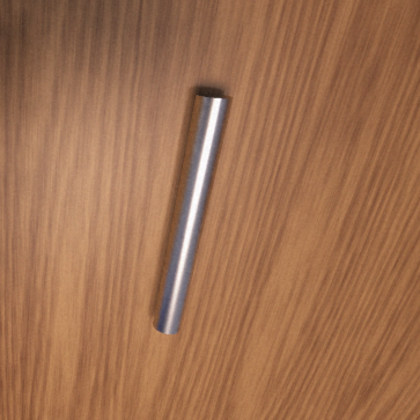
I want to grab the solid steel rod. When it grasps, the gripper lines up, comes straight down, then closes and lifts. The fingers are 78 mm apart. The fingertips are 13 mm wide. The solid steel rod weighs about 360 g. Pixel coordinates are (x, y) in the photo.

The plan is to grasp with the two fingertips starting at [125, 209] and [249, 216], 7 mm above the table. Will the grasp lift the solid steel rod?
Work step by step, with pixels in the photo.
Way in: clear.
The fingers overlap it by 13 mm from their tips.
Width at the pads: 18 mm
Once gripped, the pads press on it head-on.
Weight: about 360 g
Center of mass: [187, 226], 8 mm horizontally from the middle of where it's gripped
The pads can hold that.
Answer: Yes.
